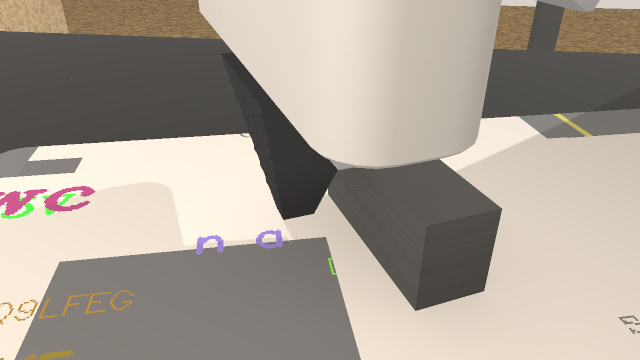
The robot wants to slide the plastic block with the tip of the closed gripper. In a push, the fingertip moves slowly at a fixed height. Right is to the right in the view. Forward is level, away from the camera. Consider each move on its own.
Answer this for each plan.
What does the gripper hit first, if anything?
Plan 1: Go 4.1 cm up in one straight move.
Nothing
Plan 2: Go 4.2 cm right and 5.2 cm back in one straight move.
The plastic block
